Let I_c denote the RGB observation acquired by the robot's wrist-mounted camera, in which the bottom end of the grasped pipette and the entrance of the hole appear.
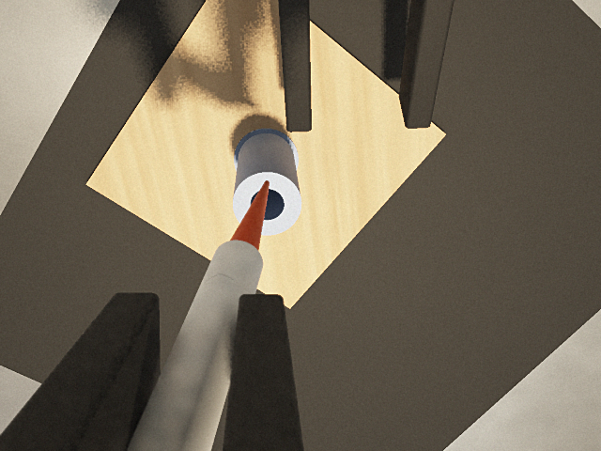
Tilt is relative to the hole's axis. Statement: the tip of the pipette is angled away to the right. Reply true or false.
true
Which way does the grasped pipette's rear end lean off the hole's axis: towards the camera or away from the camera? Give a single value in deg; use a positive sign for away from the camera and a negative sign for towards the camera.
3
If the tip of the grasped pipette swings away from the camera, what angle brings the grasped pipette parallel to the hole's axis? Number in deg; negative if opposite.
3
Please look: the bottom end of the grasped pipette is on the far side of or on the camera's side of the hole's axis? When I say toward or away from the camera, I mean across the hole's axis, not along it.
camera's side
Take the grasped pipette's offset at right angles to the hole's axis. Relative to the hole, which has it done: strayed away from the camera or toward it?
toward
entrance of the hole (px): (267, 204)
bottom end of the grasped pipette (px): (267, 182)
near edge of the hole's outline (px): (266, 188)
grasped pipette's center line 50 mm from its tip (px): (240, 256)
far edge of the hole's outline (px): (267, 220)
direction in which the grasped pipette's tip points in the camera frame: [0.10, -0.48, 0.87]
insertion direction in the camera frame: [-0.06, -0.44, 0.90]
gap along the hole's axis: 12 mm
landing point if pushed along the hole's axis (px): (266, 171)
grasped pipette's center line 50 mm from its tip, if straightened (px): (268, 248)
